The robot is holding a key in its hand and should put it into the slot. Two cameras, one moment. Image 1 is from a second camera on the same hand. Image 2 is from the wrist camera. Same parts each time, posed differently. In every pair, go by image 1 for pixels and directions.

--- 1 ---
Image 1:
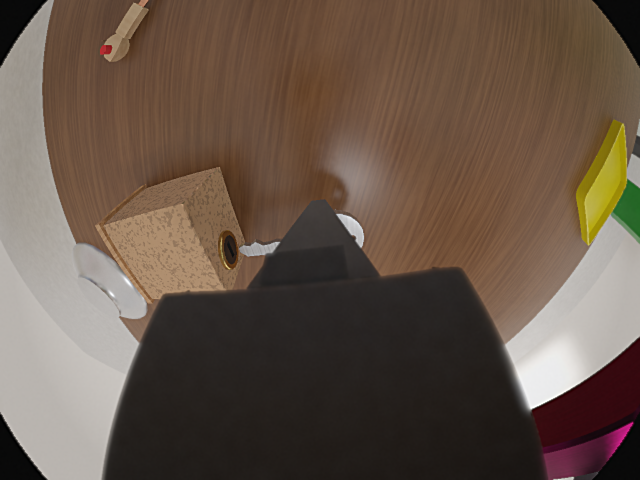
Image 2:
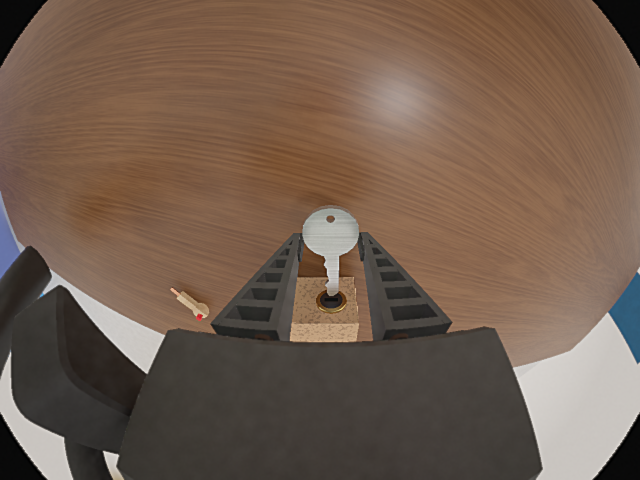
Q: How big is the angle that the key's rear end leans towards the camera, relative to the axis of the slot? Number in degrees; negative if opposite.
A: 0

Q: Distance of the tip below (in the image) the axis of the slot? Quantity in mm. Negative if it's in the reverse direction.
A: 0.0

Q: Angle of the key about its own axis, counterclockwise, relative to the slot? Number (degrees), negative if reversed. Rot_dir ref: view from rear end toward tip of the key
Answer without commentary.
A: 0

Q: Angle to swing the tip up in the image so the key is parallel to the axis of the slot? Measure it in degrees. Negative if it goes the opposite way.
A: 0

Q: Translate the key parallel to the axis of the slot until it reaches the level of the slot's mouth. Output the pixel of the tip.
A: (230, 249)

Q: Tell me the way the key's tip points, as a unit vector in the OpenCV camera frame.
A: [-0.99, 0.11, 0.05]

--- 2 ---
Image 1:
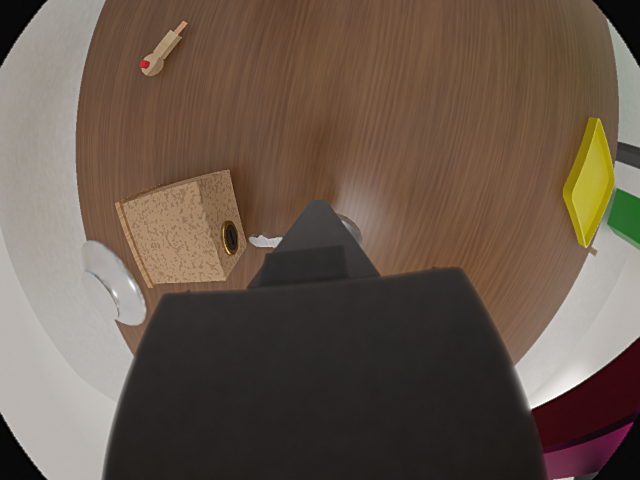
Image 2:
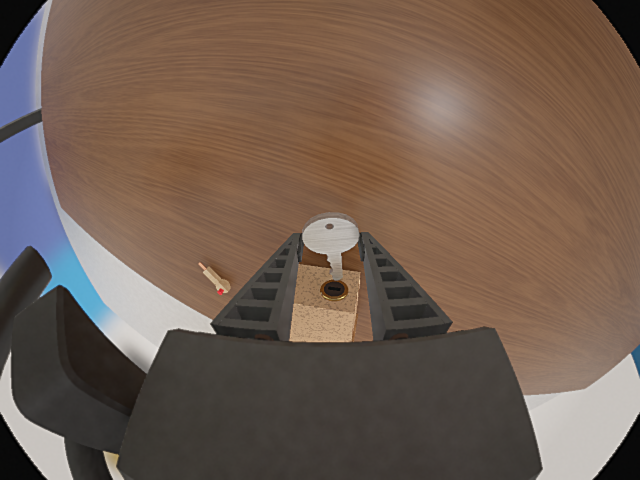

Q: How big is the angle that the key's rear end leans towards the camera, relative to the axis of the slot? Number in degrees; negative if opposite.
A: 17

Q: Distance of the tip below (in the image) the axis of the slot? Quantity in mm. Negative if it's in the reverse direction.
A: 1.9

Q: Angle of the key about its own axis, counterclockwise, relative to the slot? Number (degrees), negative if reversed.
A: 14

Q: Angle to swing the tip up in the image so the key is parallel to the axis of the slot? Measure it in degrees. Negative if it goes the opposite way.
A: -6

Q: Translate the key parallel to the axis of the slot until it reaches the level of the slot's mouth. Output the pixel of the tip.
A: (231, 241)

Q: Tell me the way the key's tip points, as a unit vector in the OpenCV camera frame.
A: [-0.94, -0.02, 0.34]

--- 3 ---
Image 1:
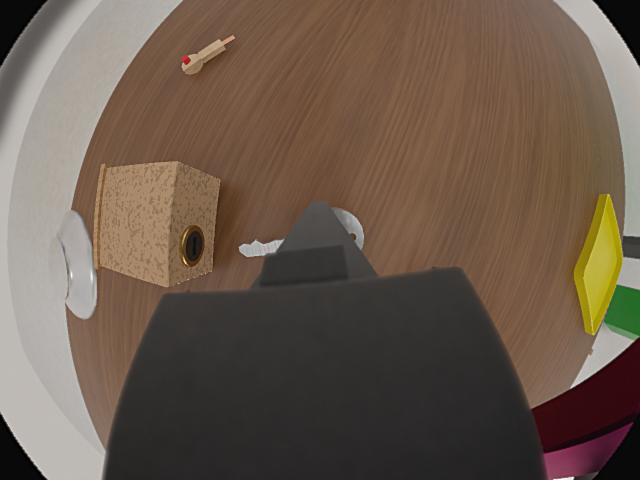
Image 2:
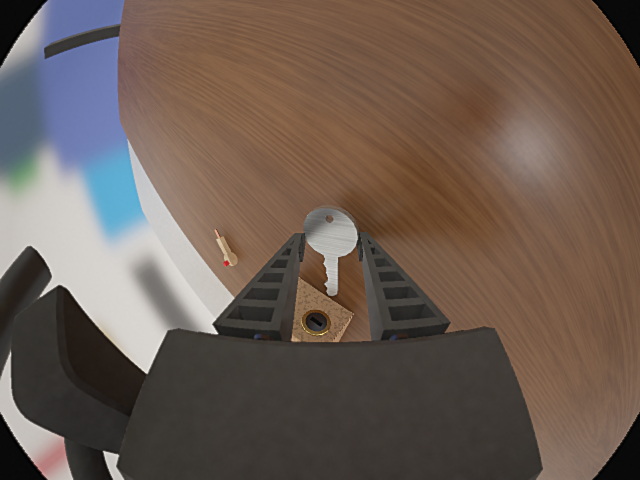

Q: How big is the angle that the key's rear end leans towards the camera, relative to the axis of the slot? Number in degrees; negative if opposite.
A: 2

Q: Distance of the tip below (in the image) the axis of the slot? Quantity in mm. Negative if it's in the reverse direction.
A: -2.0

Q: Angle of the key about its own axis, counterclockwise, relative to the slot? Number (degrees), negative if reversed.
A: 16

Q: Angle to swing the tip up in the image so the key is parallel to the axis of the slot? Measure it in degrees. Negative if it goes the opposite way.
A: 13

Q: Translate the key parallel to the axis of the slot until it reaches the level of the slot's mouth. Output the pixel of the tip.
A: (206, 243)

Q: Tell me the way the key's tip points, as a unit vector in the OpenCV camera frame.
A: [-0.99, 0.11, 0.05]

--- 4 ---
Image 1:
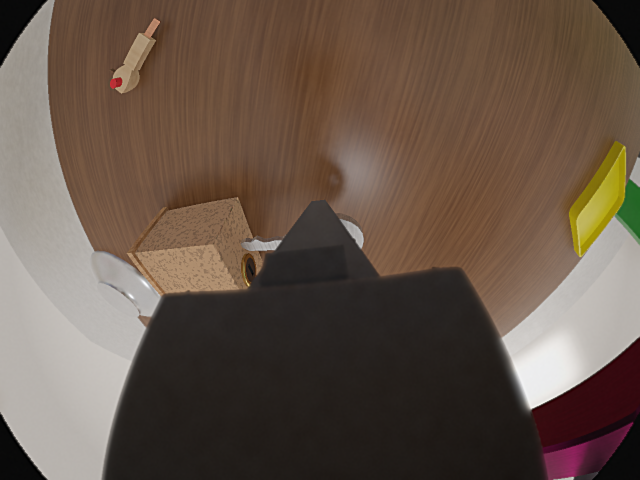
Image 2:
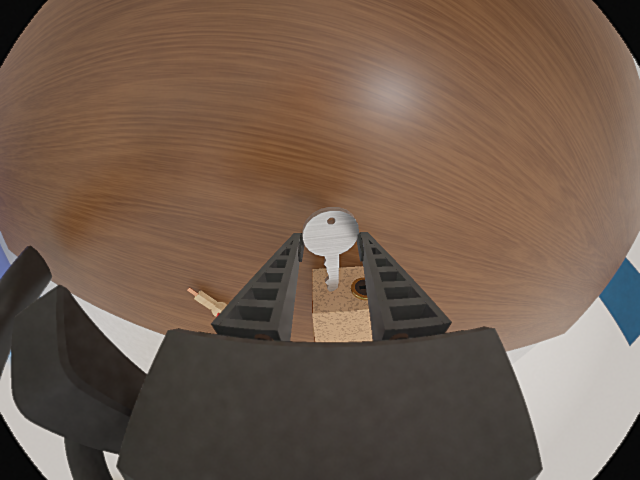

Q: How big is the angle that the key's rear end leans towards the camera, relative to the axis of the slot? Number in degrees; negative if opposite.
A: 3

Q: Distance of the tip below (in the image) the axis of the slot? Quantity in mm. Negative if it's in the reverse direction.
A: -14.1

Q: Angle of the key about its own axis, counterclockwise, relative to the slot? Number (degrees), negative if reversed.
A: 6

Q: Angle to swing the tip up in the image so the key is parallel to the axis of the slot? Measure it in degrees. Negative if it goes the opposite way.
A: -3

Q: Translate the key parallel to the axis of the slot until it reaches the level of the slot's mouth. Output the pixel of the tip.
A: (235, 244)

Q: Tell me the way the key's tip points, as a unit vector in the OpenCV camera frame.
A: [-0.99, 0.05, 0.12]

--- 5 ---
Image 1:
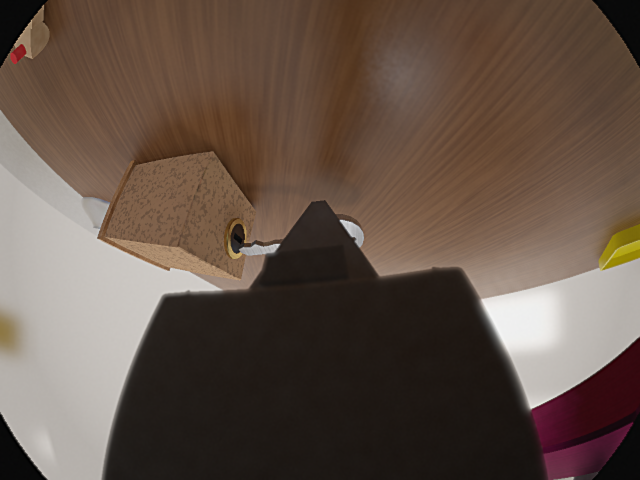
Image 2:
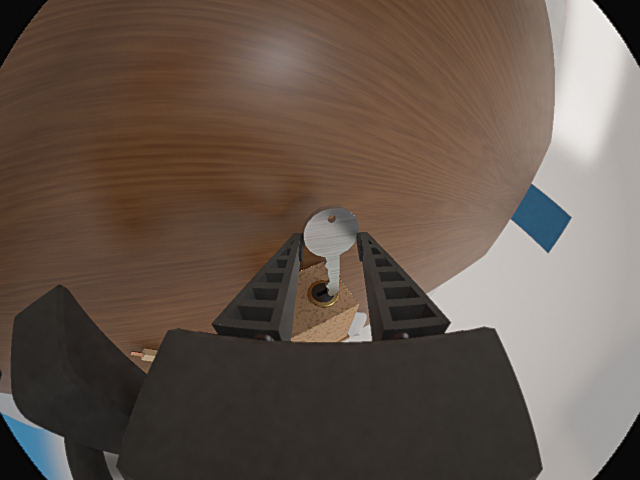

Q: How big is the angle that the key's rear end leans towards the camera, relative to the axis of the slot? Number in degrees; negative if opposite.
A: -5

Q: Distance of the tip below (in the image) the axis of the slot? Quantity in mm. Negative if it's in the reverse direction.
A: 4.7

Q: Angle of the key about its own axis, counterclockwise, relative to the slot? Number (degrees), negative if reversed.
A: -18

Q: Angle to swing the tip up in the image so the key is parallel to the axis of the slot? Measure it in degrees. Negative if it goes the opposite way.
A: 11

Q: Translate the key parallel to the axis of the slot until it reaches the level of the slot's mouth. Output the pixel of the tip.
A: (239, 248)

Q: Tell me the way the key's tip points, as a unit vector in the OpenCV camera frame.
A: [-0.99, 0.11, 0.05]

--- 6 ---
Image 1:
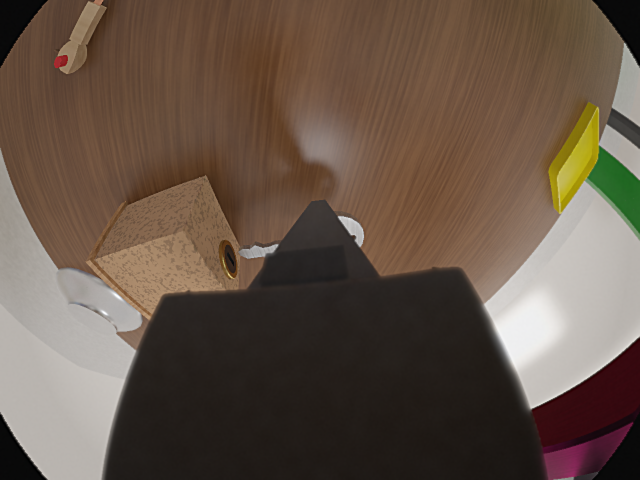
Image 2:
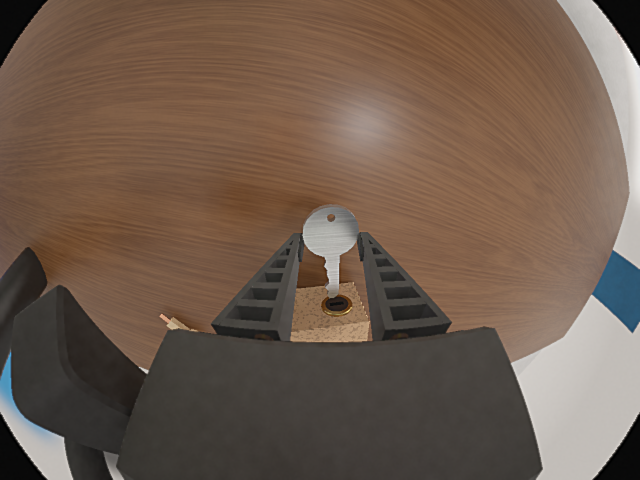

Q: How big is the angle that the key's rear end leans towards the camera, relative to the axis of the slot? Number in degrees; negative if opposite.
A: 4

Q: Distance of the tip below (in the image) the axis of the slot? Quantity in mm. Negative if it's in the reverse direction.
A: -2.5

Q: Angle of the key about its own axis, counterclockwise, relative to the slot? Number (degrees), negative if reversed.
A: -2

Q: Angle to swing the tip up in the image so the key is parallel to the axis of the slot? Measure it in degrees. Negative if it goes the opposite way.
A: -4

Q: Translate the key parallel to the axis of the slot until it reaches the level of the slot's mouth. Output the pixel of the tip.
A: (228, 254)

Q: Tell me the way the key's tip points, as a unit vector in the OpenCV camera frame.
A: [-0.99, 0.14, 0.01]
